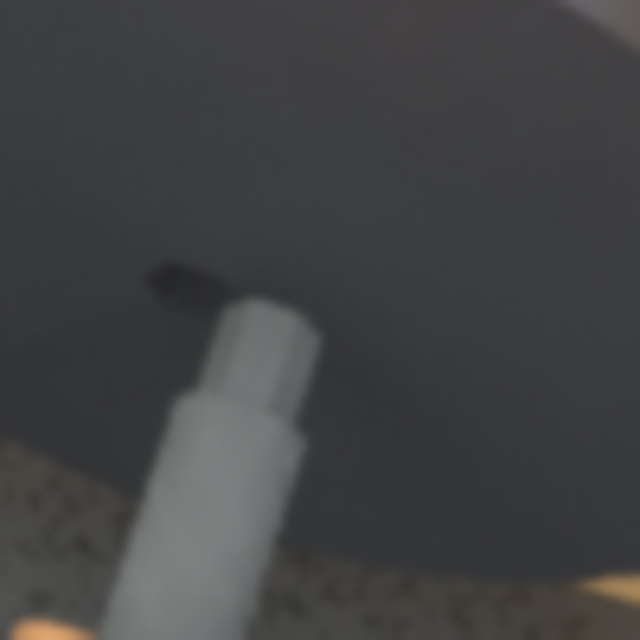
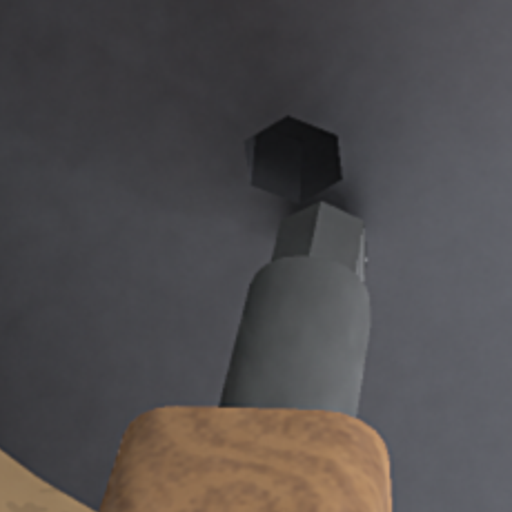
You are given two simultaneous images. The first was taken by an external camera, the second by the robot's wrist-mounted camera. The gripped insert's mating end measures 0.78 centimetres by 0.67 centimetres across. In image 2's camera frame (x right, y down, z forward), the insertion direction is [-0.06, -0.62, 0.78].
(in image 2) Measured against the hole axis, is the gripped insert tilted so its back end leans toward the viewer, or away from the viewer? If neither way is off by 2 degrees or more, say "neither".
neither
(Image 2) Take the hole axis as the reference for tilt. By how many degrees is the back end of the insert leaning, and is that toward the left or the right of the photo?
6.1°, toward the left.
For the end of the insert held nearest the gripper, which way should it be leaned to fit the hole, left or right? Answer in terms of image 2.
right
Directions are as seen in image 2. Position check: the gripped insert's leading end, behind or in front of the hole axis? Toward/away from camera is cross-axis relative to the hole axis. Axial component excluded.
Behind
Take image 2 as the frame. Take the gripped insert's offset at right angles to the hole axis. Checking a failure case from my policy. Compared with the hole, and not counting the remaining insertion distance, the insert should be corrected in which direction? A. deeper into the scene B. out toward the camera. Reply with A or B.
B
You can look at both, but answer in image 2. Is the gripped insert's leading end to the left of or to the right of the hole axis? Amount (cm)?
Right, 0.27 cm
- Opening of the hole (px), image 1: [194, 293]
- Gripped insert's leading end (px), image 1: [273, 322]
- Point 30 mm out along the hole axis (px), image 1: [72, 627]
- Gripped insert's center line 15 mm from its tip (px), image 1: [216, 497]
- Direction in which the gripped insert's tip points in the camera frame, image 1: [0.32, -0.77, 0.55]
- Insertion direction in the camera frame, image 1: [0.33, -0.70, 0.64]
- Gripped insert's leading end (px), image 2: [324, 237]
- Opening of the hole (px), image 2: [293, 160]
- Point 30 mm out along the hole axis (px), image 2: [278, 420]
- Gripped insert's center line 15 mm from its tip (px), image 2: [299, 360]
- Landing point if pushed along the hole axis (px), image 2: [325, 228]
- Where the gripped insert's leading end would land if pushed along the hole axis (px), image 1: [278, 308]
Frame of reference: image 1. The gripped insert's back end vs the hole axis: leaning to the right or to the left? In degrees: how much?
Right, 1.2 degrees
